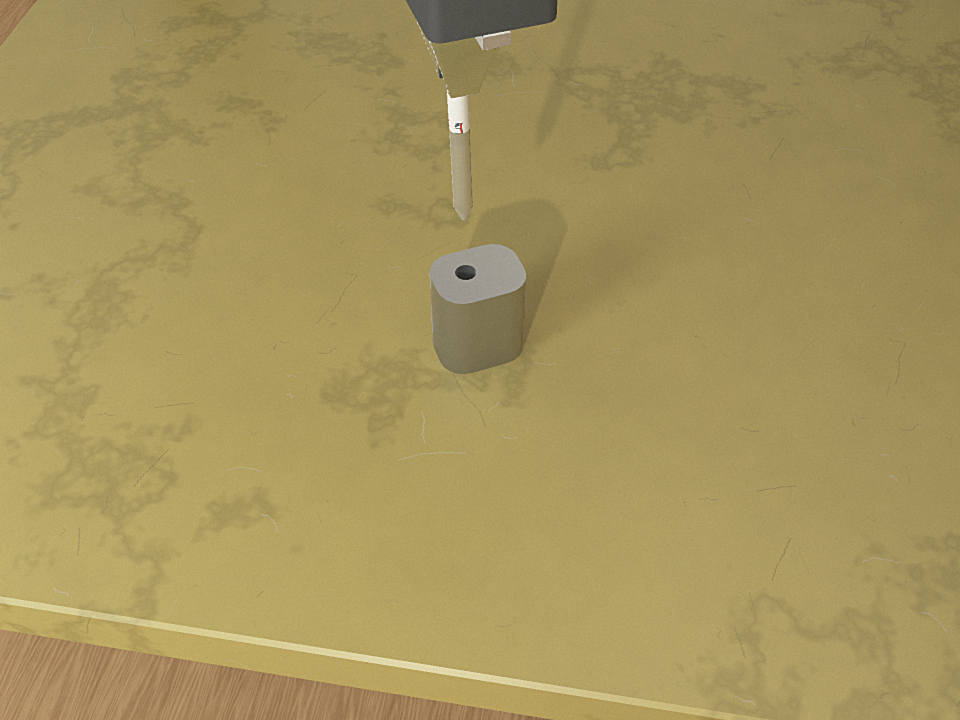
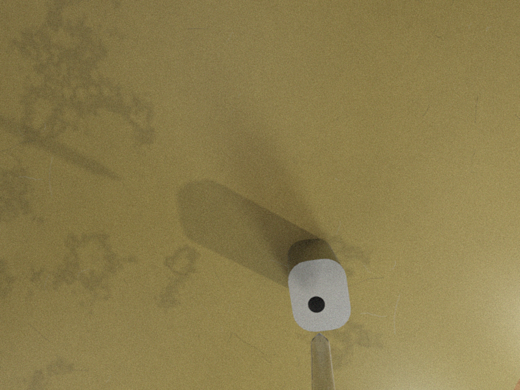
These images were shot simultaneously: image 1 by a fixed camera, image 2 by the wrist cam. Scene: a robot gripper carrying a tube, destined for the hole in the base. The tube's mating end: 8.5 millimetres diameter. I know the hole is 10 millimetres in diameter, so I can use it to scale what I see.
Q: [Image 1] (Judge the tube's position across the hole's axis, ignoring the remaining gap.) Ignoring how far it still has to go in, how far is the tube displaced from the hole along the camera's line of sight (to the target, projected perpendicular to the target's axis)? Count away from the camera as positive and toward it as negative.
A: +1.6 mm
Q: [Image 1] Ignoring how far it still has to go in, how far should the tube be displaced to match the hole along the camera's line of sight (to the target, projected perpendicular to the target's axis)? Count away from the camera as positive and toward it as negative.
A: -1.6 mm
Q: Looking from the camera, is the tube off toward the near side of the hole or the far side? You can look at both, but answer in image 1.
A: Far side
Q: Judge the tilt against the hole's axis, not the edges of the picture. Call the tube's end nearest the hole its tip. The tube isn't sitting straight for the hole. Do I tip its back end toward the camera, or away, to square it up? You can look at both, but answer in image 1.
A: Toward
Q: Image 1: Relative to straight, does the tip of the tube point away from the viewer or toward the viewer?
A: toward
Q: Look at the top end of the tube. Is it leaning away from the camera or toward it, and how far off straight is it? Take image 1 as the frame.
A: Away from the camera, 4 degrees
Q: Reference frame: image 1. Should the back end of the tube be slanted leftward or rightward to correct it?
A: It should be slanted rightward.
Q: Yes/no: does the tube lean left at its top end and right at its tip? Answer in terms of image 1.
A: yes
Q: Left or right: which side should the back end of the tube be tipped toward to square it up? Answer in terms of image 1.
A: Right
